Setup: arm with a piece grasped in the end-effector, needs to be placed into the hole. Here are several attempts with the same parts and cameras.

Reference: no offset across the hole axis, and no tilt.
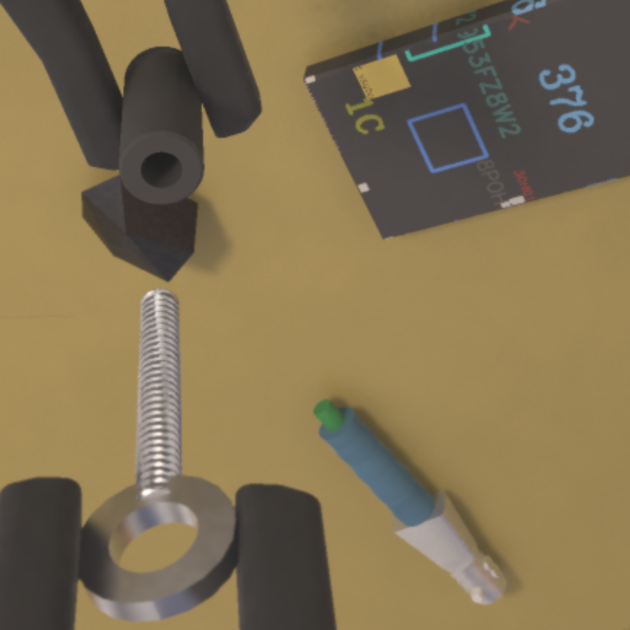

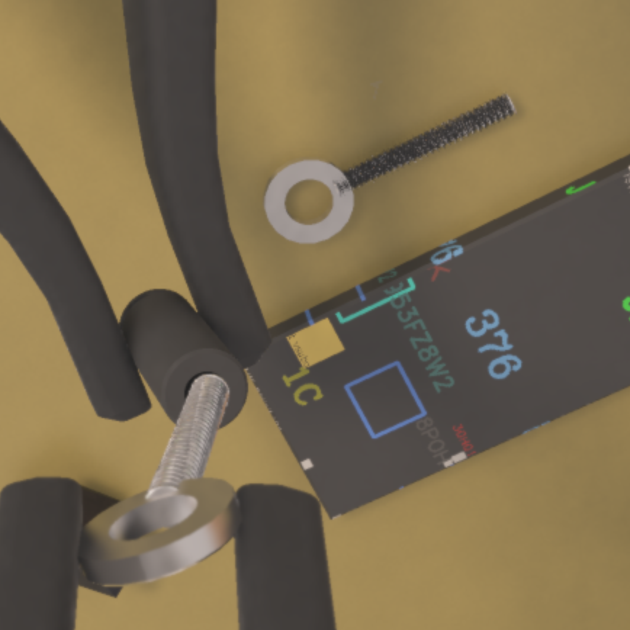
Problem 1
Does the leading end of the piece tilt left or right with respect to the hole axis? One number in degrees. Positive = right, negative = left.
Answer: +22
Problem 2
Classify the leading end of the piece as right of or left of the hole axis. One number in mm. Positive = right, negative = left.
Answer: -2
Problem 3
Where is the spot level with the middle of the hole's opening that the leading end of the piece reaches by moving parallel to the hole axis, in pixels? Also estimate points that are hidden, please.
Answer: (185, 356)
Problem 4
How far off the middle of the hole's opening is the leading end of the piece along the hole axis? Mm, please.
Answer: 11 mm

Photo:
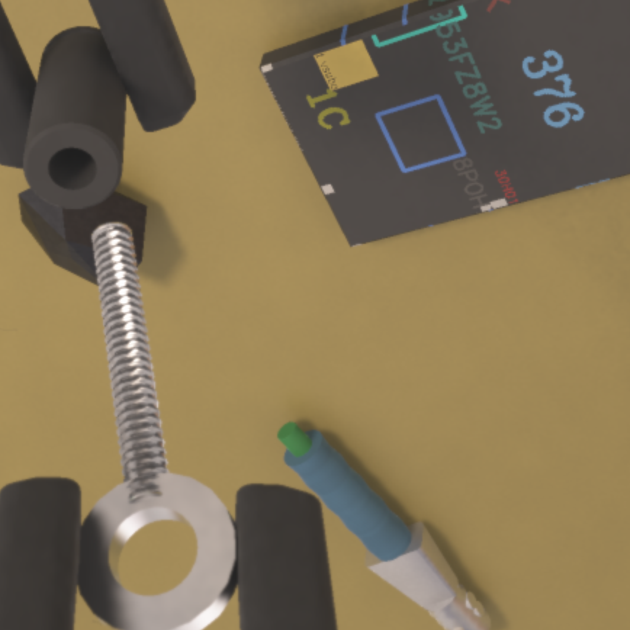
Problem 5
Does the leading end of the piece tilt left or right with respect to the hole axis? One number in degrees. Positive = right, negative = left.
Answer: -10
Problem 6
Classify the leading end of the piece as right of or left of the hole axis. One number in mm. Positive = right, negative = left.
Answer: +4
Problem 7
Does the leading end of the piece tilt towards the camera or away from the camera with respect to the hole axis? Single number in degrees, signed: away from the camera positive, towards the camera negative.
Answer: -18
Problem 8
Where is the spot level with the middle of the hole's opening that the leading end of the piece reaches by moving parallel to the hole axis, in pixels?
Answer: (113, 199)
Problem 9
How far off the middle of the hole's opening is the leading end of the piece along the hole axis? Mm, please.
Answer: 6 mm

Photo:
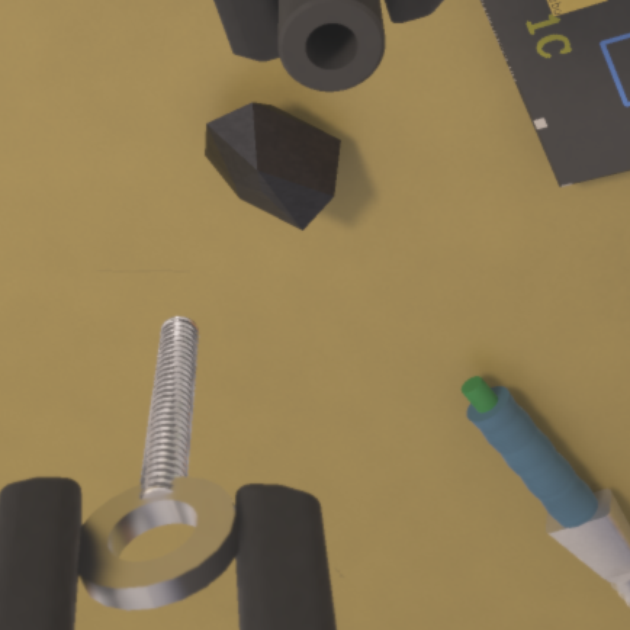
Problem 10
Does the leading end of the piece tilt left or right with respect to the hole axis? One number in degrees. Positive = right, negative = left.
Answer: 0
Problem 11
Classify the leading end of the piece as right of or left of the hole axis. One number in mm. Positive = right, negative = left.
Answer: -13
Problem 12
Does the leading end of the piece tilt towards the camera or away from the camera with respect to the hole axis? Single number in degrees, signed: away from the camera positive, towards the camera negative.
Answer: +6
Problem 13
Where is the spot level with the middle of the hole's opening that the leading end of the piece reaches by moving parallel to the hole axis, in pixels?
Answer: (185, 287)
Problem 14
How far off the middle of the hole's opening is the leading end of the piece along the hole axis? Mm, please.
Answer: 8 mm

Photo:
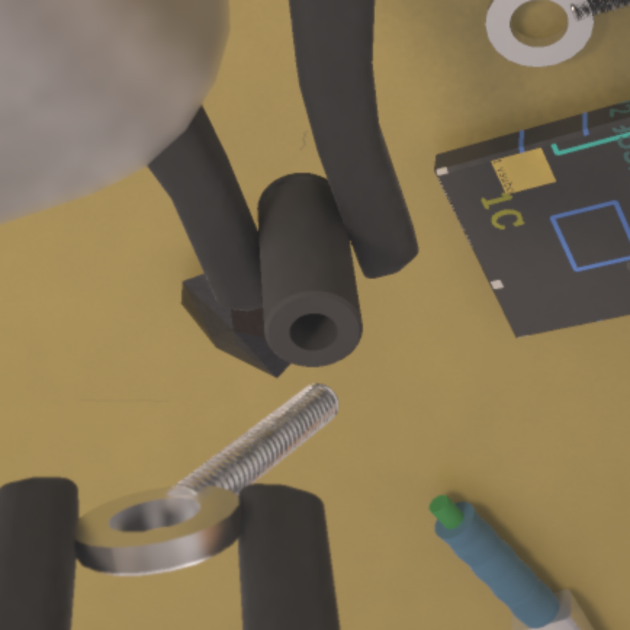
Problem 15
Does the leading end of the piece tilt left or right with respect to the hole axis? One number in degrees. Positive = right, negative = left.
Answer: +24
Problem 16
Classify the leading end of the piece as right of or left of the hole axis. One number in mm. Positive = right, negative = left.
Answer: 0
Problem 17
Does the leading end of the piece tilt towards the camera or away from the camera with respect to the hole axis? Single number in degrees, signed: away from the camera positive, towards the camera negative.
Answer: +24
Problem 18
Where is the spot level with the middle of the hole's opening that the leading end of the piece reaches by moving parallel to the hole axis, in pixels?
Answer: (316, 353)
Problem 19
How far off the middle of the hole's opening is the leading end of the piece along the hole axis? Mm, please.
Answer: 8 mm

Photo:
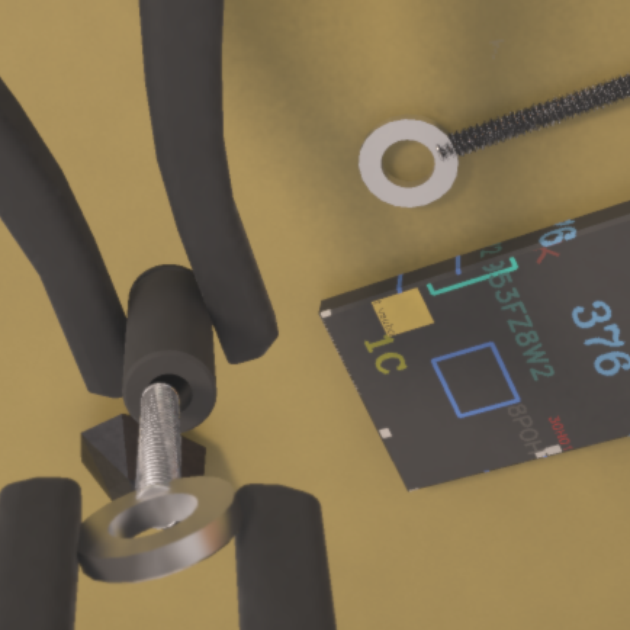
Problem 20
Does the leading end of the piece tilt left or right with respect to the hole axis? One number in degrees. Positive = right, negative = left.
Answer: 0
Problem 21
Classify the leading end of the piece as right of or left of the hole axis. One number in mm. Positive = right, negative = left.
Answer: -1
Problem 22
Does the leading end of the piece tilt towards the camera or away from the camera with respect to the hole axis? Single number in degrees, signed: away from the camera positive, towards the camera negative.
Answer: +11
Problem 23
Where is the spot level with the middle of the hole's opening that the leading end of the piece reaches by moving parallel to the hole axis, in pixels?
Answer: (160, 387)
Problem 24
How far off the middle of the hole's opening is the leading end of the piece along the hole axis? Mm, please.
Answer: 3 mm

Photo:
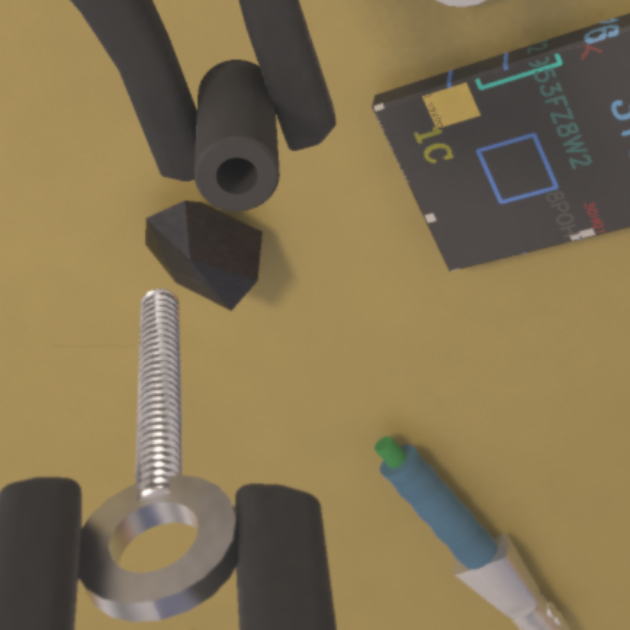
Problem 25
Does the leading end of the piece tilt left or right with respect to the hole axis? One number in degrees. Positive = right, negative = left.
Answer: -2
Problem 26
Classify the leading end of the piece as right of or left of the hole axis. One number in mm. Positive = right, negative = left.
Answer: -8
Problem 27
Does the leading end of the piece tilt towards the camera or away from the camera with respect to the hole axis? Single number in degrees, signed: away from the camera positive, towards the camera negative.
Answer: -3
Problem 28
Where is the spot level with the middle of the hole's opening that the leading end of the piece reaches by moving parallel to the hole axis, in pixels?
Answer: (170, 173)
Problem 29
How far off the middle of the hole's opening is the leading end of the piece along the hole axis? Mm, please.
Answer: 28 mm

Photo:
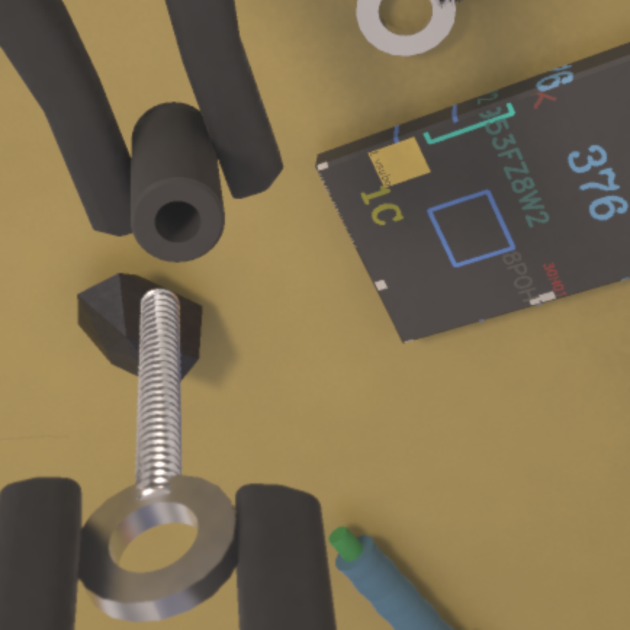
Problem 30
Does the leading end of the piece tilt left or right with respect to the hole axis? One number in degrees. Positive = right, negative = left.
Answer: +1
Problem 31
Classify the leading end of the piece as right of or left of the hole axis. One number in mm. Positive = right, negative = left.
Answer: -2
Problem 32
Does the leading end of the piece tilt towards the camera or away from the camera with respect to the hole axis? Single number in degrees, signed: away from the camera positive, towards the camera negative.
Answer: -7
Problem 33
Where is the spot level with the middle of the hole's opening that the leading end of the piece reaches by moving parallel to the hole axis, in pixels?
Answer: (159, 261)
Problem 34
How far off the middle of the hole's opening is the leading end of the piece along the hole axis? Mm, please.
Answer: 9 mm
